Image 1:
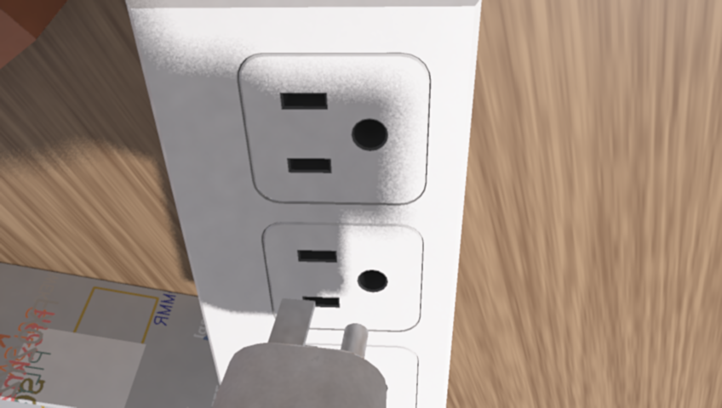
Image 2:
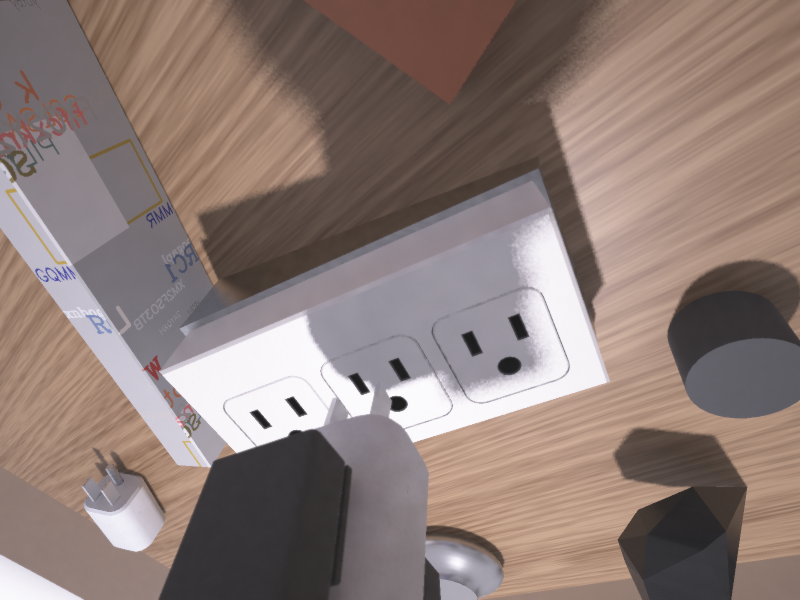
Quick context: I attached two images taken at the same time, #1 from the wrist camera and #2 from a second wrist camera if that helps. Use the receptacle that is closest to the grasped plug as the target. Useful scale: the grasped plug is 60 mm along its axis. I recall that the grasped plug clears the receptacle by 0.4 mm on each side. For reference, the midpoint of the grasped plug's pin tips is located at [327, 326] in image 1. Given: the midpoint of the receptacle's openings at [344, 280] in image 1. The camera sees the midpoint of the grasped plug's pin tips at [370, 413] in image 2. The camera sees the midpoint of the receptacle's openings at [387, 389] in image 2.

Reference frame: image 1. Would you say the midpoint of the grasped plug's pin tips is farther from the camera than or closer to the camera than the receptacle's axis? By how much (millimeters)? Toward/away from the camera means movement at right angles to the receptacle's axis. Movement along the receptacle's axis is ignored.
Farther, 3.2 mm
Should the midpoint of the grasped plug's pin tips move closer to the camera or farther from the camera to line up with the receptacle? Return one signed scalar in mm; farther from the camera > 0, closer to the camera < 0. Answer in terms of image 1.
-3.2
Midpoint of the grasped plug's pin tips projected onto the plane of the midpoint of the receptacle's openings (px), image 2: [374, 386]
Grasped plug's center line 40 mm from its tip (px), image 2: [339, 557]
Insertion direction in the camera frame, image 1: [0.06, -0.58, 0.82]
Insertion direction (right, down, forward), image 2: [0.04, -0.52, 0.85]
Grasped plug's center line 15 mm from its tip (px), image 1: [311, 390]
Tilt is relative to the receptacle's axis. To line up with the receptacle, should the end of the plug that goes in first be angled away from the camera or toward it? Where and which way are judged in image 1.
away
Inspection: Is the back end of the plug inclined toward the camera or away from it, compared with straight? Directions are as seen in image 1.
The back end is inclined 1.5° away from the camera.
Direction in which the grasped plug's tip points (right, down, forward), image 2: [0.09, -0.47, 0.88]
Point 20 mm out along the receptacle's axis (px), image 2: [382, 445]
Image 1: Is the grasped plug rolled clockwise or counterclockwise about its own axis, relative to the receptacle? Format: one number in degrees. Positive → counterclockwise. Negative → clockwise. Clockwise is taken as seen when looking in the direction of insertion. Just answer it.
-1.4
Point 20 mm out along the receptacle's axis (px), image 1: [334, 355]
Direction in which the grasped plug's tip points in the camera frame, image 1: [0.13, -0.59, 0.80]
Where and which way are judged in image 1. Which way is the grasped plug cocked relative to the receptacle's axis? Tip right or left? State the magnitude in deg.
Right, 3.8°
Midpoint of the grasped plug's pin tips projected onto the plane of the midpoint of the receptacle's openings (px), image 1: [332, 290]
